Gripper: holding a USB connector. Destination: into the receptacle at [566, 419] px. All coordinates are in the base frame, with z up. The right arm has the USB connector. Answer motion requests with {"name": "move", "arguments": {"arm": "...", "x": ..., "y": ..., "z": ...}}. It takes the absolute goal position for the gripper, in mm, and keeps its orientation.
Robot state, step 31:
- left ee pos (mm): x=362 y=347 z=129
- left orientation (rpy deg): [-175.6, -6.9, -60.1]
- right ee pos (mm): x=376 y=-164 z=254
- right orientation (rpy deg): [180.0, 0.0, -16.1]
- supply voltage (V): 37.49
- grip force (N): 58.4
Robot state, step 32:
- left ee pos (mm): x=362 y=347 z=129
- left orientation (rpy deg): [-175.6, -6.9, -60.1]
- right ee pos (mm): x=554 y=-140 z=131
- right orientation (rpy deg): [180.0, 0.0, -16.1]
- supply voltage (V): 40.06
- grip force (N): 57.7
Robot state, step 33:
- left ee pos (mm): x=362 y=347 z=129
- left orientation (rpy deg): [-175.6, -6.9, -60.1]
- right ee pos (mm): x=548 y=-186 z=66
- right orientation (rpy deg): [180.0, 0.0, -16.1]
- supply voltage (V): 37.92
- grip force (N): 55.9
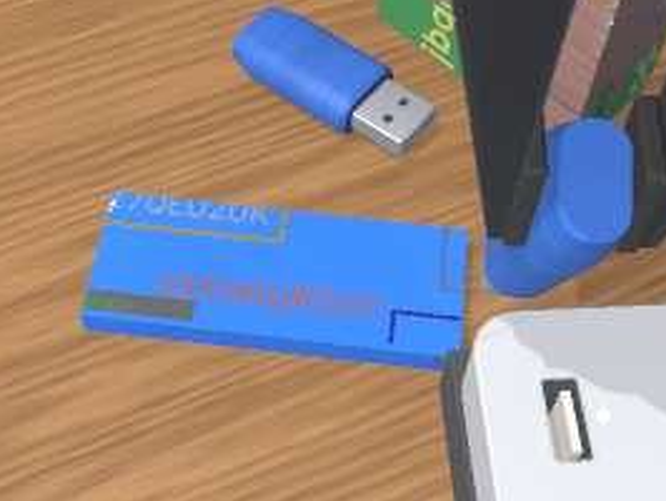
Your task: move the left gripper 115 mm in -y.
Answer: {"name": "move", "arguments": {"arm": "left", "x": 362, "y": 232, "z": 129}}
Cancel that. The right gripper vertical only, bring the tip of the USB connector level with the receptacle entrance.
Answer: {"name": "move", "arguments": {"arm": "right", "x": 548, "y": -186, "z": 56}}
